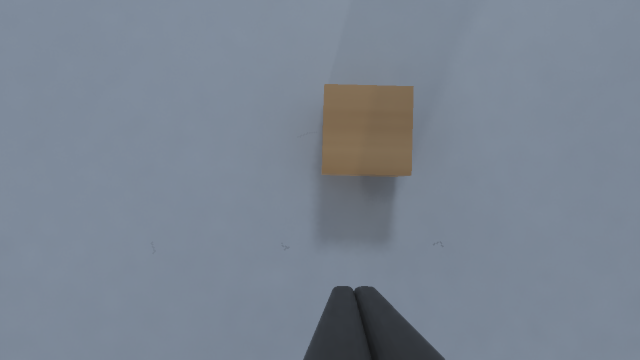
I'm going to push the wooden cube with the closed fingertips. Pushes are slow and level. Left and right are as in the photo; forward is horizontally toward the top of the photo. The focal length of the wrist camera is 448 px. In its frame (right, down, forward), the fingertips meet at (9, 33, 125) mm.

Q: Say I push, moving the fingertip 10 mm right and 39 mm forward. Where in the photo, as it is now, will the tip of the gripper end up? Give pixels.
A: (388, 160)

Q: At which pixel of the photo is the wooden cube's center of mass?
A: (363, 134)

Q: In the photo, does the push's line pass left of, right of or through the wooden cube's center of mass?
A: Right of it

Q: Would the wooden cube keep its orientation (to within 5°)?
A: No.

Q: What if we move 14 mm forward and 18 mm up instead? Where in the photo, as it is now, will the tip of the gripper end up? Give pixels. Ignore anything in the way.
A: (359, 257)

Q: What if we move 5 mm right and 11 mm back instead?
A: (372, 336)

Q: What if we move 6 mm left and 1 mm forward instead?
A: (332, 296)
